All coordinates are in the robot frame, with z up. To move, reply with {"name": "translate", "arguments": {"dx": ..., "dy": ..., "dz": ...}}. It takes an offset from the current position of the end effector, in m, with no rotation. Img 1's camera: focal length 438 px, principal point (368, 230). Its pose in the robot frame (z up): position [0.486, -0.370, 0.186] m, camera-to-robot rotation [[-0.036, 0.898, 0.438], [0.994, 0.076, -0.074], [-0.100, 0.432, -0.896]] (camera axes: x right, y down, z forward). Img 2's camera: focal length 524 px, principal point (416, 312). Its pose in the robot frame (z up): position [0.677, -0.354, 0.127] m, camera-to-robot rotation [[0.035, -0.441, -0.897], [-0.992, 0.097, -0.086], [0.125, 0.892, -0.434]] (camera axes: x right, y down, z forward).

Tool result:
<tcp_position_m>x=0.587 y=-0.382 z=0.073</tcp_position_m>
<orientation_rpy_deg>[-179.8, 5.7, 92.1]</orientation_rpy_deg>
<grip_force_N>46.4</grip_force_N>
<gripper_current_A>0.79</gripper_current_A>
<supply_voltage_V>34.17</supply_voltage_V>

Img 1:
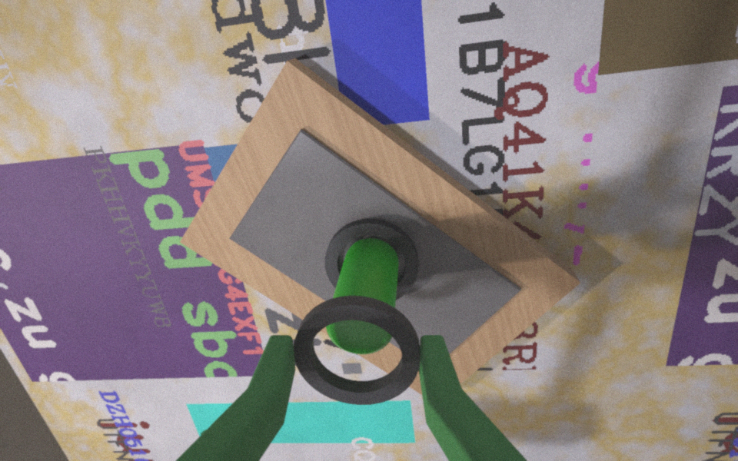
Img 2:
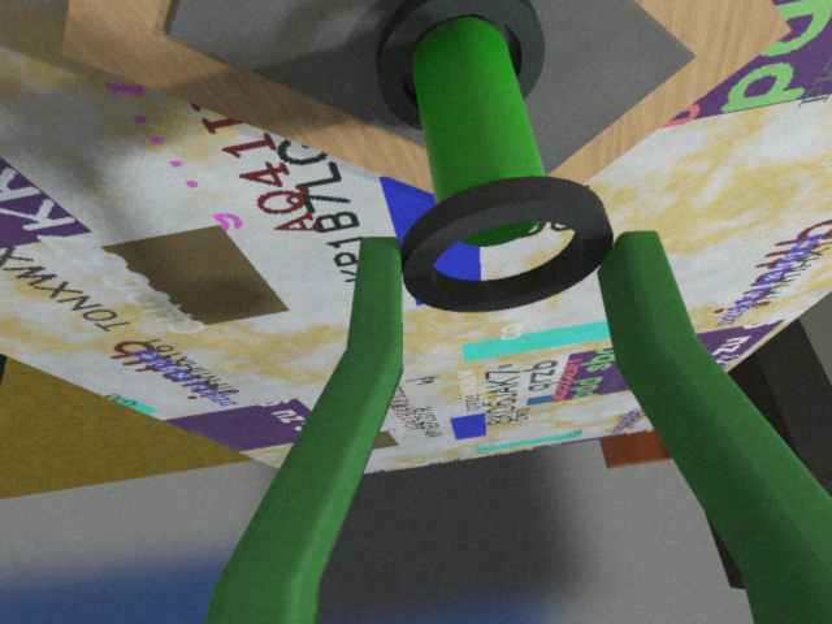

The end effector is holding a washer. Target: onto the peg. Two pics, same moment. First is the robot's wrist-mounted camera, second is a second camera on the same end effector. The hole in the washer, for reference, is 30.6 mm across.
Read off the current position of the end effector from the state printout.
x=0.587 y=-0.382 z=0.073
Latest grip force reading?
46.4 N
